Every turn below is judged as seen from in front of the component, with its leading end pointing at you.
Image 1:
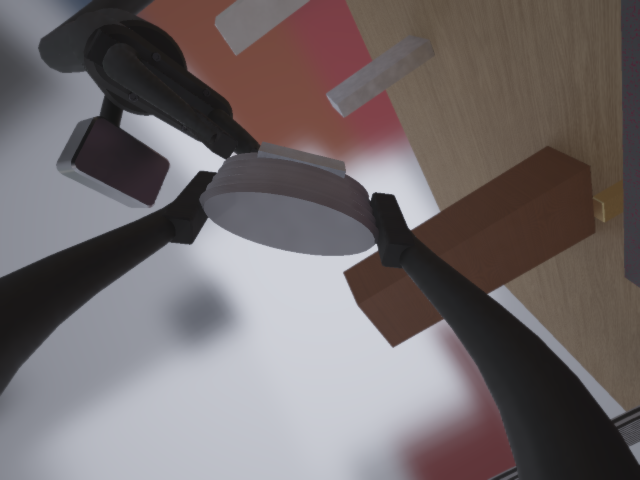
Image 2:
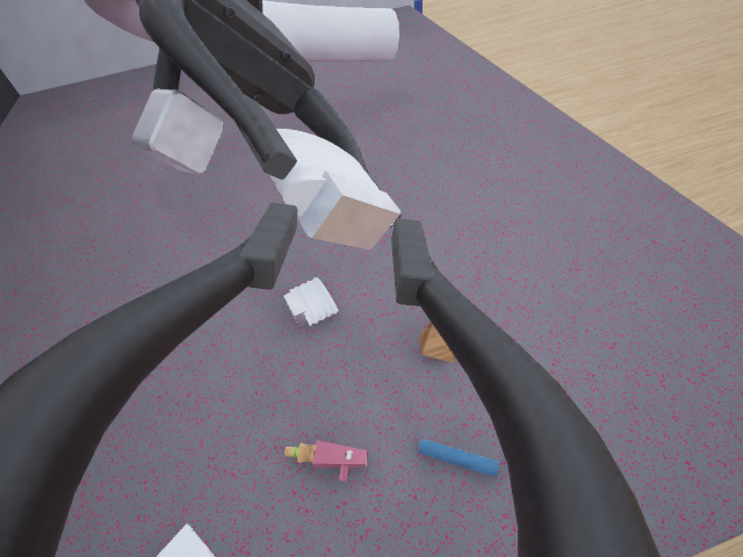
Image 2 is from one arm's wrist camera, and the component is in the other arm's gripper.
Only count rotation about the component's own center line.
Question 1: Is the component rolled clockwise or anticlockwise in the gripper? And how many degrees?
Anticlockwise, 7 degrees
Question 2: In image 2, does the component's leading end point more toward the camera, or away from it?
Toward
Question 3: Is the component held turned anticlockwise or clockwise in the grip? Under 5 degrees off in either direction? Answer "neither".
Anticlockwise
